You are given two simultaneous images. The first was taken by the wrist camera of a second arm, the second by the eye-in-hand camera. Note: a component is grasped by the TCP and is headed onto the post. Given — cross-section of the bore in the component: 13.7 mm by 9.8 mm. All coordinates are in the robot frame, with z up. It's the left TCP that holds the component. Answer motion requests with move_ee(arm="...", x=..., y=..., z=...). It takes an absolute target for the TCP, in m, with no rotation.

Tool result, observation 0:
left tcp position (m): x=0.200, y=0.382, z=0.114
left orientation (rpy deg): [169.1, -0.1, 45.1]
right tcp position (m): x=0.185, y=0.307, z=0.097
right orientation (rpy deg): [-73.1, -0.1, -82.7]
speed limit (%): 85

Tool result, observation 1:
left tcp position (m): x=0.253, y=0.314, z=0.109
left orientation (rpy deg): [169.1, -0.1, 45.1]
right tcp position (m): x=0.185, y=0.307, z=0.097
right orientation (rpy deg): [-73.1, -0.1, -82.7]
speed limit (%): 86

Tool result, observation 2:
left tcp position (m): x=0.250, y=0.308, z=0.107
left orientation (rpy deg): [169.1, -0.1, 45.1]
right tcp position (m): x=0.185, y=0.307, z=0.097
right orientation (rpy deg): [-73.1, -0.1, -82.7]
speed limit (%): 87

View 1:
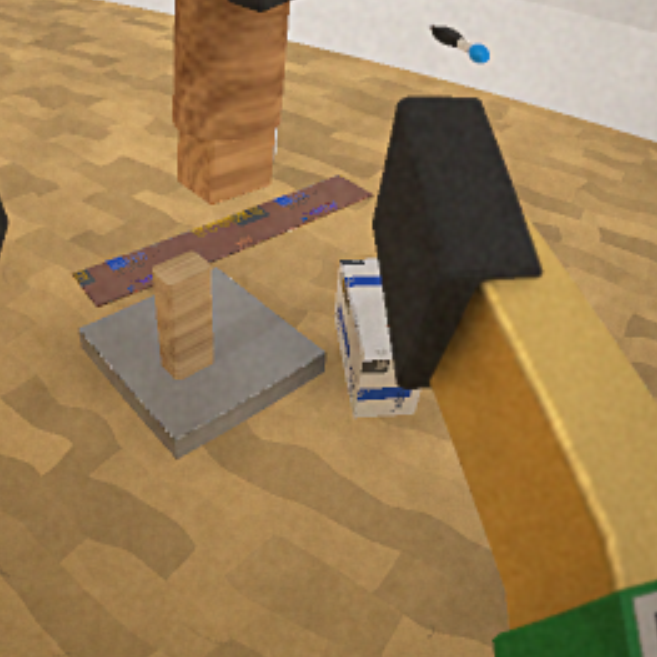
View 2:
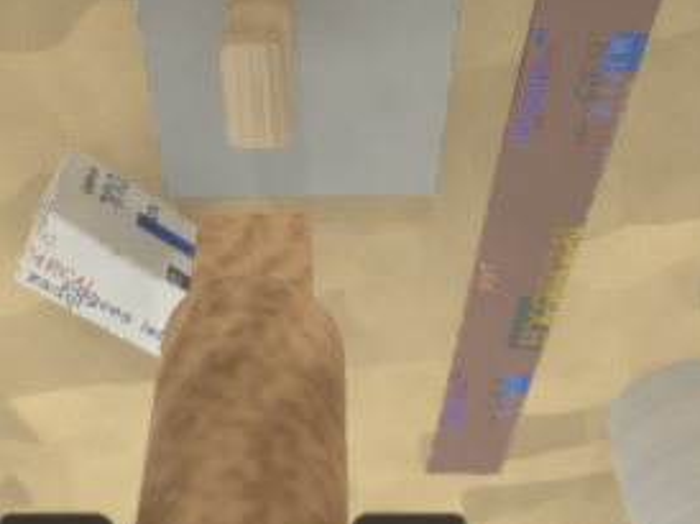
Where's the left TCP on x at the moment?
0.250 m
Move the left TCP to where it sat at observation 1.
move_ee(arm="left", x=0.253, y=0.314, z=0.109)
